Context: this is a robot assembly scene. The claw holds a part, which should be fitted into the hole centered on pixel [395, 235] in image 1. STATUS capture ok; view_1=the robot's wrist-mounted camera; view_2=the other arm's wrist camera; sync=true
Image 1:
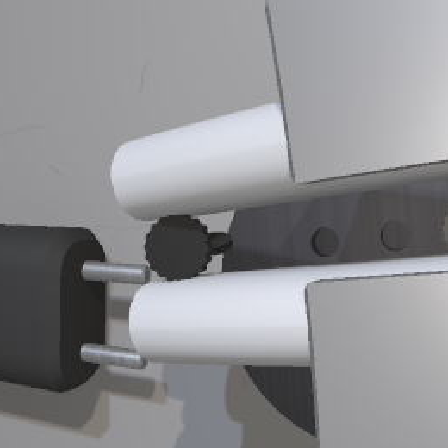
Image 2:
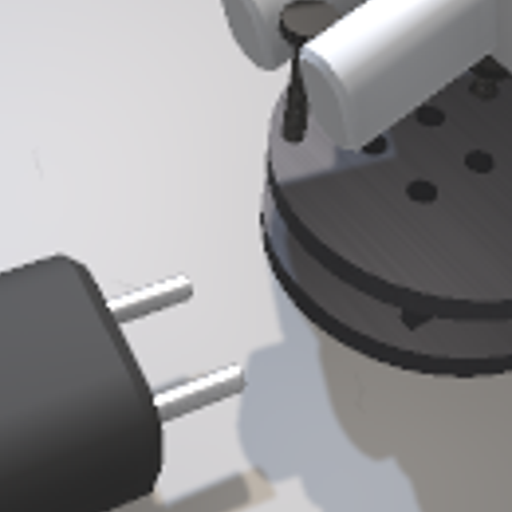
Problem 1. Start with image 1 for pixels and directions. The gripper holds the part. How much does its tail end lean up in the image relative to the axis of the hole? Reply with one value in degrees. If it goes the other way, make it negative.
0
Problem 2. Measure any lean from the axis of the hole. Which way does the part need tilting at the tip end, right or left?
Right
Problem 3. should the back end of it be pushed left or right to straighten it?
left
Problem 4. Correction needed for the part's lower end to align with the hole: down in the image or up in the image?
up
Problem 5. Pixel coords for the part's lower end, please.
[222, 242]
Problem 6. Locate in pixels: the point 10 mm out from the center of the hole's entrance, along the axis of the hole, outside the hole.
[393, 237]
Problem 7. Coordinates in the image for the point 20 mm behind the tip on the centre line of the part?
[185, 246]
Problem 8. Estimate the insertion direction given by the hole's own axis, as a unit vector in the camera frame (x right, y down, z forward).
[0.41, -0.06, 0.91]
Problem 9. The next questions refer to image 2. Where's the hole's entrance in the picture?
[430, 116]
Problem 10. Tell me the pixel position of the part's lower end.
[292, 135]
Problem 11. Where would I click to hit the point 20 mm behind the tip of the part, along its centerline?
[308, 40]
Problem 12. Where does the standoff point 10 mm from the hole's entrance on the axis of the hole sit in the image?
[439, 74]
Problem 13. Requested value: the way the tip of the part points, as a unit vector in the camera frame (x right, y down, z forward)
[-0.13, 0.73, 0.67]
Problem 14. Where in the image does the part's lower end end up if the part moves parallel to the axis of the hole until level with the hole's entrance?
[288, 175]
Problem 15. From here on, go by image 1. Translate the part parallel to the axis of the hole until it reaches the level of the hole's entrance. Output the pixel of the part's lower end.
[237, 241]
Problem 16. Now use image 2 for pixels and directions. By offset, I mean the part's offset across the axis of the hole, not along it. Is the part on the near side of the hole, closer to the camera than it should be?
Yes
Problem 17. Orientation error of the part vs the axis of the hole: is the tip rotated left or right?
left
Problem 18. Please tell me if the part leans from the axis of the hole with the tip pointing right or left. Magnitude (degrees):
left, 2°
